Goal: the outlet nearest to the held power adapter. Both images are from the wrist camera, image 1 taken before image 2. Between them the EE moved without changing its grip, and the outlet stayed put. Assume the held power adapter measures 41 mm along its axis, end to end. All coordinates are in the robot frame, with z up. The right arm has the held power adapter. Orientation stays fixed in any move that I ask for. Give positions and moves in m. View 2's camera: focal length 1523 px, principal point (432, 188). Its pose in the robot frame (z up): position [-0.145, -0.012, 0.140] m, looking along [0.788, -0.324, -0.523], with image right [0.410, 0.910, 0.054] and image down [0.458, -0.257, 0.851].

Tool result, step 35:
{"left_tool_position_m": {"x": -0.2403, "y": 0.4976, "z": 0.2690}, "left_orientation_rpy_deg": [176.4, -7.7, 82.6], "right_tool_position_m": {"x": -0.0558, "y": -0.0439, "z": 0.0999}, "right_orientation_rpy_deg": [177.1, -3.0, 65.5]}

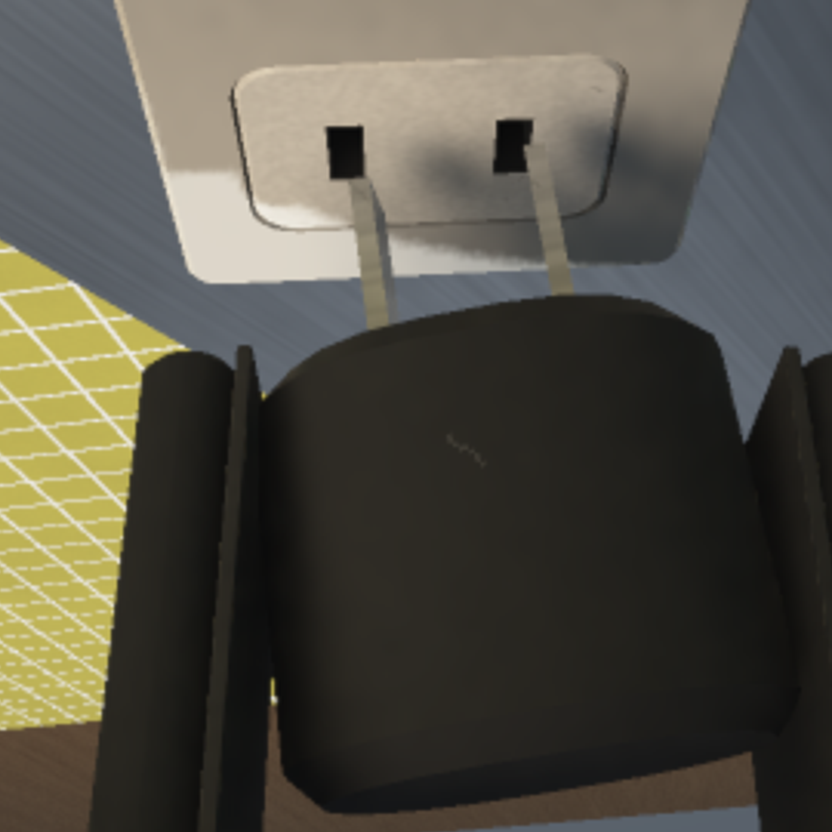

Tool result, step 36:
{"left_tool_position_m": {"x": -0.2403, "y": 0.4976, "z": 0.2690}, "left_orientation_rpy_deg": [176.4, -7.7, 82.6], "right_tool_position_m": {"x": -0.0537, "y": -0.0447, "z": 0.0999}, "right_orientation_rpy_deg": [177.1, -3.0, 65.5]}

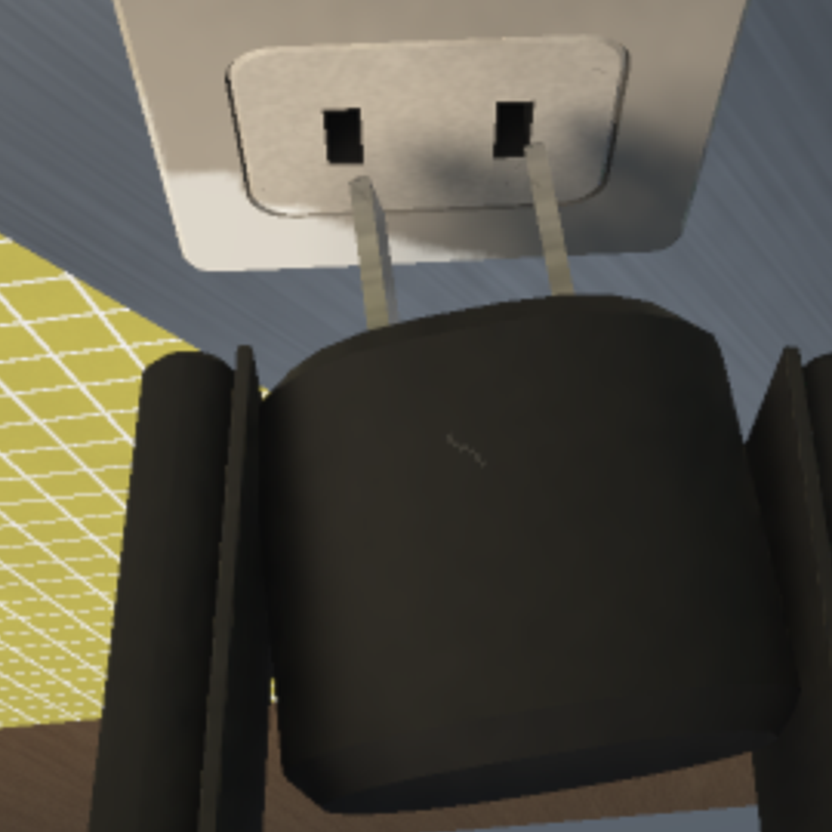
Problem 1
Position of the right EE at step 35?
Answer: {"x": -0.0558, "y": -0.0439, "z": 0.0999}
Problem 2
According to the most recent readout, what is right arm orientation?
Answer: [177.1, -3.0, 65.5]
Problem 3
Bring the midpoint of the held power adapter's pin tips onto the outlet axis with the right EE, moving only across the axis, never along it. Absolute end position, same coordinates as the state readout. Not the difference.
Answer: {"x": -0.0535, "y": -0.0464, "z": 0.0999}
